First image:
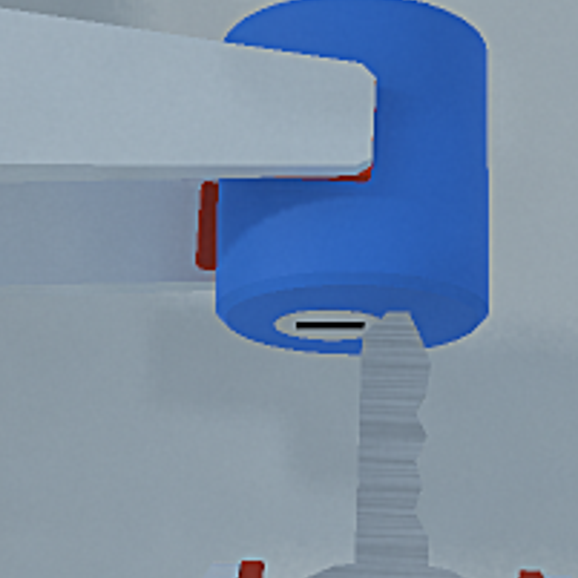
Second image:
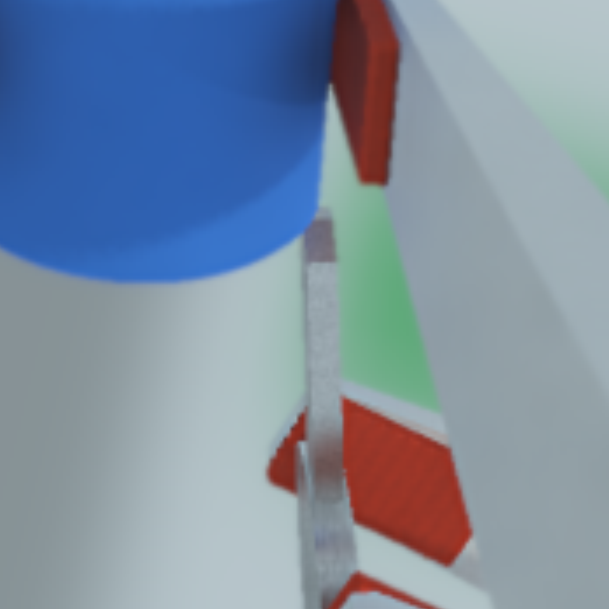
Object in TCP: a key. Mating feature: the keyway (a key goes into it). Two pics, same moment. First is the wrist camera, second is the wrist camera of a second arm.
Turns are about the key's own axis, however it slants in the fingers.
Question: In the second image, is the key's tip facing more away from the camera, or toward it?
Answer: Toward
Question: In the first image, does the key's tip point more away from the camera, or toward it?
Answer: Away
